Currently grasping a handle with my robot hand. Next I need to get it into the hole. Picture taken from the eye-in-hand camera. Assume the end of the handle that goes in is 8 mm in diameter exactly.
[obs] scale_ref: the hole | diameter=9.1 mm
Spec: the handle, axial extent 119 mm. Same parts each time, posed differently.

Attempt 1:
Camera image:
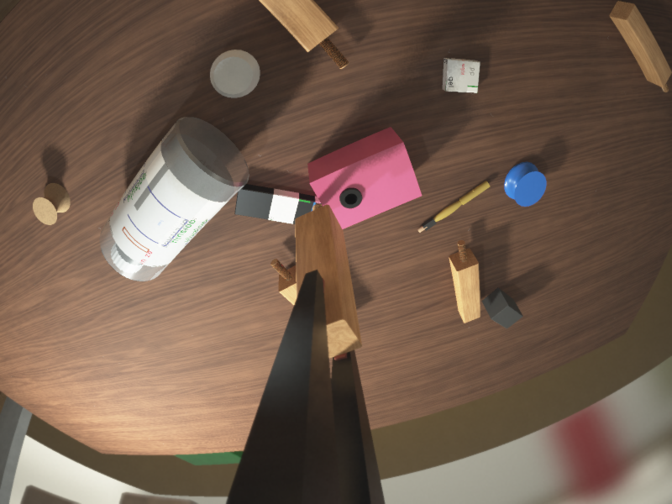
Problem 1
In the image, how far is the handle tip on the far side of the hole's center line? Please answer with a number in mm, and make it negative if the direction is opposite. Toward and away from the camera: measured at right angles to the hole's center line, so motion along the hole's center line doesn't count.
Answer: 1
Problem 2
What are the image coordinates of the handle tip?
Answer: (317, 208)
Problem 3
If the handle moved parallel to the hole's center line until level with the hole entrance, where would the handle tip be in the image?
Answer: (317, 207)

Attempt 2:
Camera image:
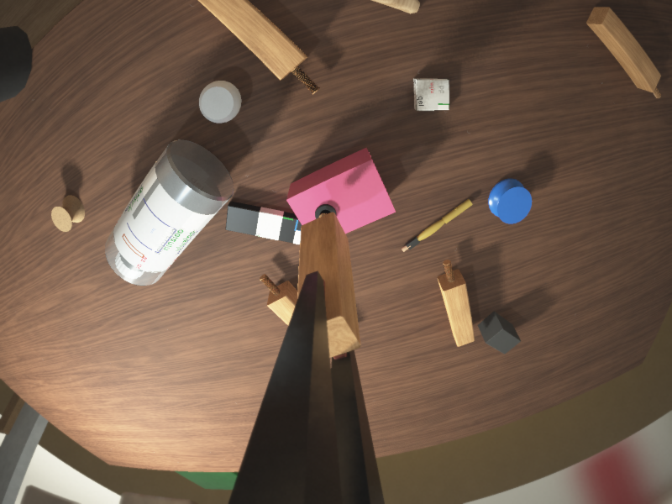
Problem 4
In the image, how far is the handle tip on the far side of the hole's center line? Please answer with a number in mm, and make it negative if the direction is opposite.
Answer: -3
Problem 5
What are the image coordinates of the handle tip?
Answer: (324, 217)
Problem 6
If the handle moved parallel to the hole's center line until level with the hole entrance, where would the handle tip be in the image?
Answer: (324, 211)

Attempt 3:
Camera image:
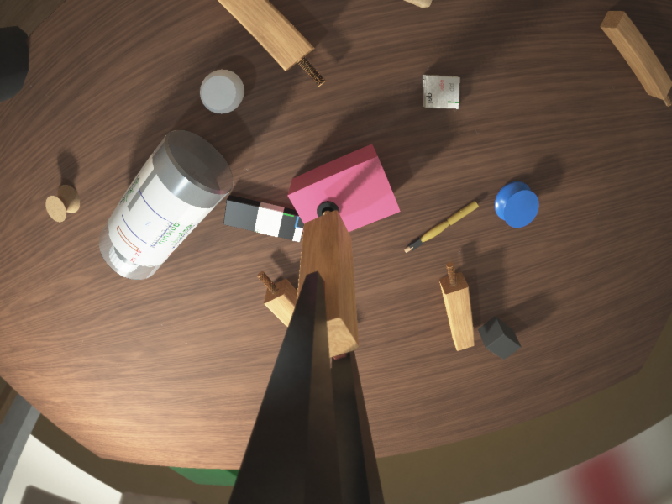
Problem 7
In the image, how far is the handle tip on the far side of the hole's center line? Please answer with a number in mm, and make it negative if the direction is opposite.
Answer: 0
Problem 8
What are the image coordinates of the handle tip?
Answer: (328, 215)
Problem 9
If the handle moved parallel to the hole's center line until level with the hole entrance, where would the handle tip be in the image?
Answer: (328, 212)

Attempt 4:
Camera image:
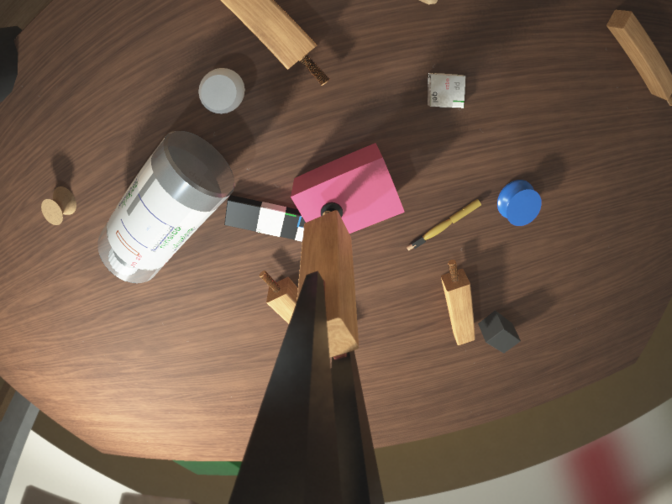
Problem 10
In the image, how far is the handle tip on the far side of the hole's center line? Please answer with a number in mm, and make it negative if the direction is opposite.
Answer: 1
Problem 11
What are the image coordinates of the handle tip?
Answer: (328, 215)
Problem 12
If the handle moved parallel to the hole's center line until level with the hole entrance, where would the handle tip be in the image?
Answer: (328, 214)

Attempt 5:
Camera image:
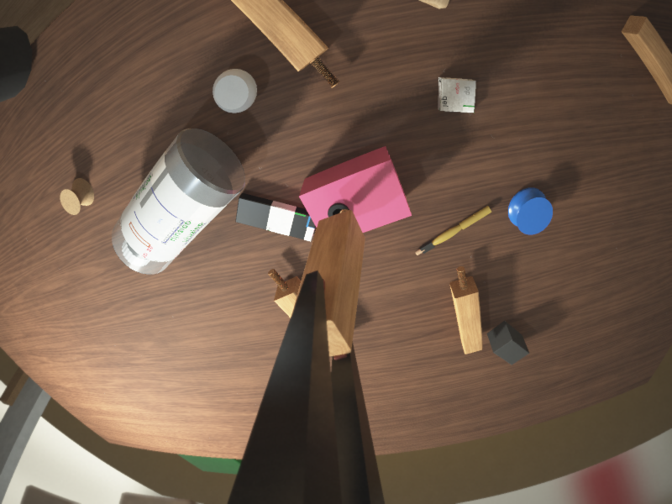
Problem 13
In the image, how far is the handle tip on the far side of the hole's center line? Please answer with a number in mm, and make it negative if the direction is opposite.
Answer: -2
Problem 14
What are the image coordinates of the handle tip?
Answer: (345, 213)
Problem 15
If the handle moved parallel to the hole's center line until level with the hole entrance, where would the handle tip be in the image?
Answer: (345, 211)

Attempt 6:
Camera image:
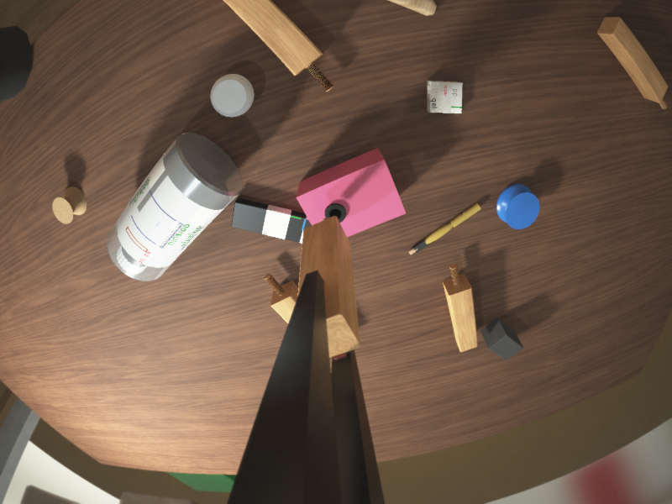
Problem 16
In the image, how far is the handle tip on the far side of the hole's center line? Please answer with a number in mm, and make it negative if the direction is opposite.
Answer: 2
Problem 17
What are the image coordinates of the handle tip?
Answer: (326, 222)
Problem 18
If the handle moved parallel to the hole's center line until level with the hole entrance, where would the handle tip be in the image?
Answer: (326, 217)

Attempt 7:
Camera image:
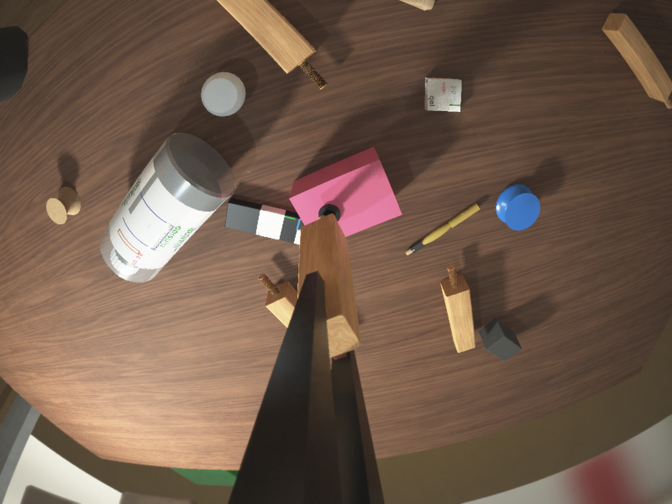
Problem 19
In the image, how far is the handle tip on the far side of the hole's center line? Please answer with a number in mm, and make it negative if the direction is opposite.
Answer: 2
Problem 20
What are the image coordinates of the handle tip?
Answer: (323, 219)
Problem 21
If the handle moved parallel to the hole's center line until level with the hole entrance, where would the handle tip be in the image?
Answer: (323, 218)

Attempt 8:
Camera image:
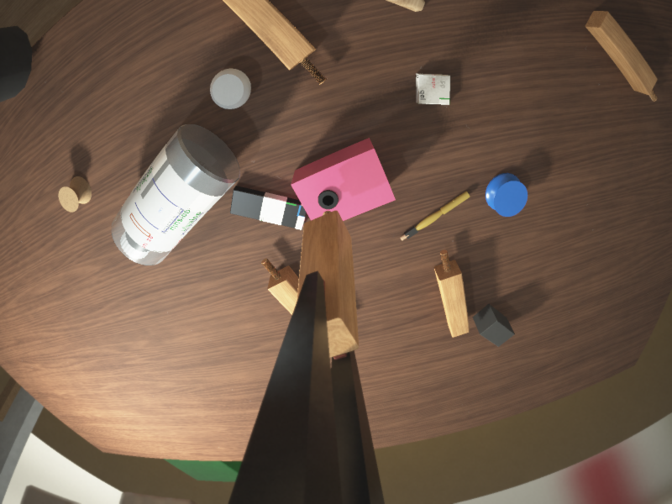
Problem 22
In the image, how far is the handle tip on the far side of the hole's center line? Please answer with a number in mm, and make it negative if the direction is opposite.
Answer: 0
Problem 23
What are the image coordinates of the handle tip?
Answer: (328, 215)
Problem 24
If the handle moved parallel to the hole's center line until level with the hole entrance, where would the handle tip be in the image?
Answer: (328, 200)
